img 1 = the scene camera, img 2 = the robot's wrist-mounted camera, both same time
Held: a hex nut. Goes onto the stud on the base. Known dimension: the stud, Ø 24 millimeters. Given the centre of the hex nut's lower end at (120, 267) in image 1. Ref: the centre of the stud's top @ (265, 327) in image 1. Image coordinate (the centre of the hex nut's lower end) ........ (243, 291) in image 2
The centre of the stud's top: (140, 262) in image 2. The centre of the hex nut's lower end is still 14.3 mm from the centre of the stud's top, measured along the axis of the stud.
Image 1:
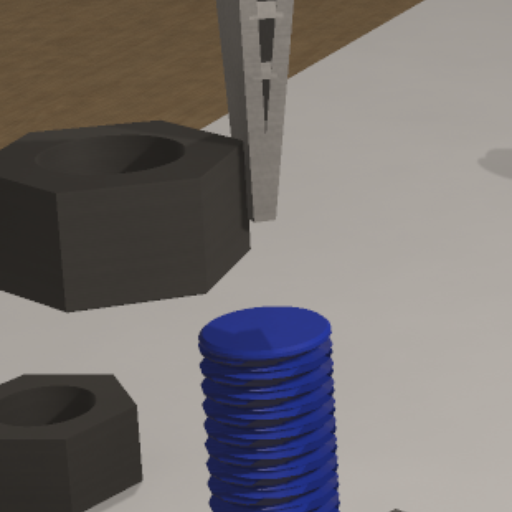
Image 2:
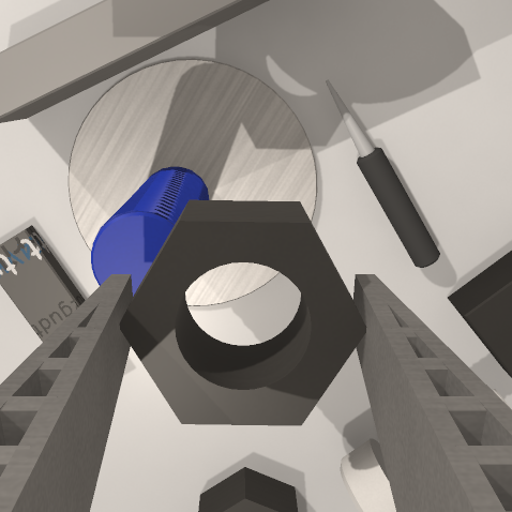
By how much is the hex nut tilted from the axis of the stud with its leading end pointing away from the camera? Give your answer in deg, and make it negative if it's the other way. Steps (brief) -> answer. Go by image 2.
If it were straight, the hex nut would be seen about 19° from end-on
It's seen about 18° from end-on
Its rear end leans 19 - 18 = 1° toward the camera, so its leading end points away from the camera
So: 1
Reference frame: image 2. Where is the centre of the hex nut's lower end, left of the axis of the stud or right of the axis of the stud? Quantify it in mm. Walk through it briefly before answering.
Leading end at (243, 291), stud at (140, 262)
Gap along the axis ≈ 14.3 mm
Pushed straight on, it lands at (243, 271)
Its miss has a component of 101.6 px right
Scale that way ≈ 4.37 px/mm
Offset = 101.6 / 4.37 = 23.2 mm
So: Right, 23.2 mm
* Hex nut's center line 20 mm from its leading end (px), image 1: (111, 156)
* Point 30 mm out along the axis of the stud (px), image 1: (256, 168)
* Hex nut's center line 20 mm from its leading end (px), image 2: (243, 327)
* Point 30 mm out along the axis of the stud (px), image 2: (115, 306)
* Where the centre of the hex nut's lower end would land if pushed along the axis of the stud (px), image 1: (126, 344)
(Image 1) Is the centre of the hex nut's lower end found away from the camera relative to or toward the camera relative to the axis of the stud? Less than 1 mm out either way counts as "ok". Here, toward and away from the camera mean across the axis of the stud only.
Toward
